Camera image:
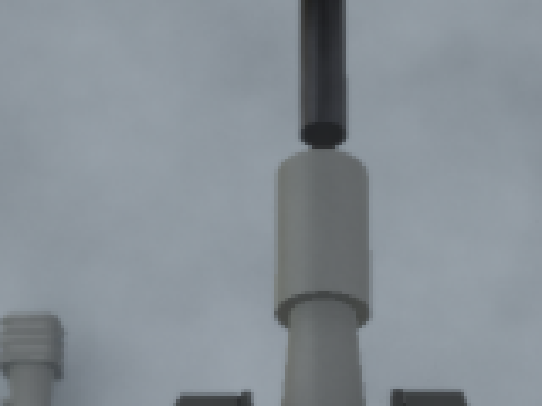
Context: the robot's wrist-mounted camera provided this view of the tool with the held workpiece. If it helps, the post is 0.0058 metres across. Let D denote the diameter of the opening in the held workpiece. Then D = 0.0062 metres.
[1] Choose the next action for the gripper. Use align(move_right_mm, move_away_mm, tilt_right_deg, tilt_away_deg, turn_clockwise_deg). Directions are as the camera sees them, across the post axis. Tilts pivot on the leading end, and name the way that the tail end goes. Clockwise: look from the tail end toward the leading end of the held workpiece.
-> align(0.1, 0.0, 0, 0, 0)
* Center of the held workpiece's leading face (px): (322,174)
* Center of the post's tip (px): (323,135)
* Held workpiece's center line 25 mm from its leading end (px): (323,364)
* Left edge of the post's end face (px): (299,135)
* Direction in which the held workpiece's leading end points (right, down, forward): [-0.01, -0.94, 0.34]
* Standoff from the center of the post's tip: 5.4 mm
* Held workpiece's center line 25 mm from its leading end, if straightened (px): (323,364)
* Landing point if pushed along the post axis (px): (322,136)
